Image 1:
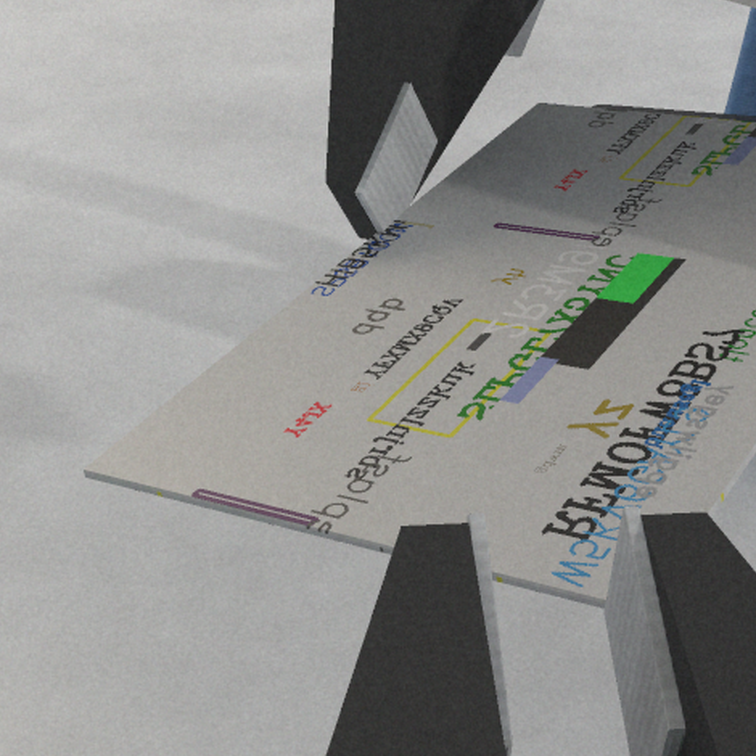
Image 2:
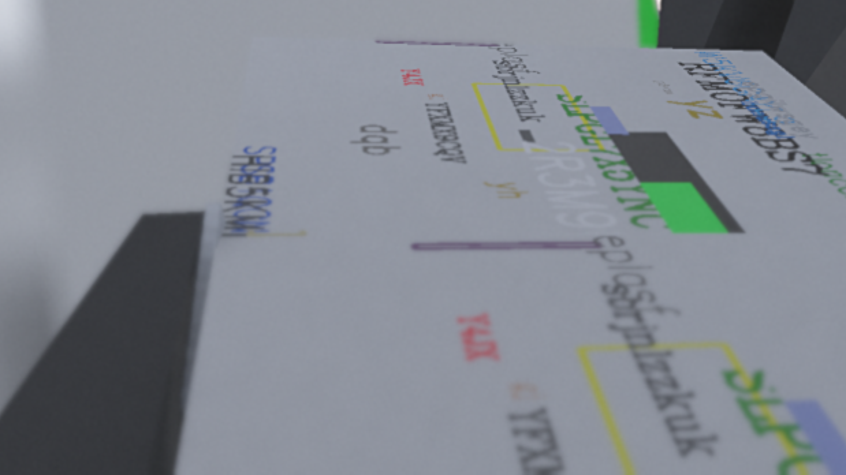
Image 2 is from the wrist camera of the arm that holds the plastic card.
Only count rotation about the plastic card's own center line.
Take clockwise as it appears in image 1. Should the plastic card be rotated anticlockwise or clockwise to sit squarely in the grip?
clockwise
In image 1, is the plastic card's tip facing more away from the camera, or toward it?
toward
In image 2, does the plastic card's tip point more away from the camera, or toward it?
away
